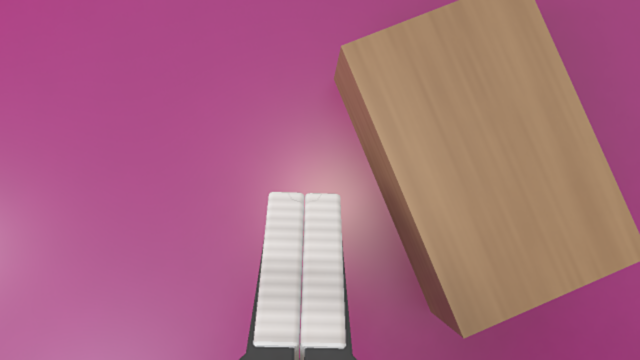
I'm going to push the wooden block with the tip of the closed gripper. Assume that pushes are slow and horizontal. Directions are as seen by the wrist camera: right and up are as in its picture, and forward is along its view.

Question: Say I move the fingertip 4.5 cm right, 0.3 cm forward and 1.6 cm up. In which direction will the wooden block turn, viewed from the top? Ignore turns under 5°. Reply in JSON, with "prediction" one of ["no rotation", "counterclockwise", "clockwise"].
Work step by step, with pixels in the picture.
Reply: The push goes from (304, 216) to (459, 160).
In the picture, it goes mostly right.
The center of mass is at (473, 157). Projected to the push's height, it's at (484, 154).
The push's line passes through the center of mass.
Pushing right, through the center of mass, slides it with almost no turn.
Answer: {"prediction": "no rotation"}
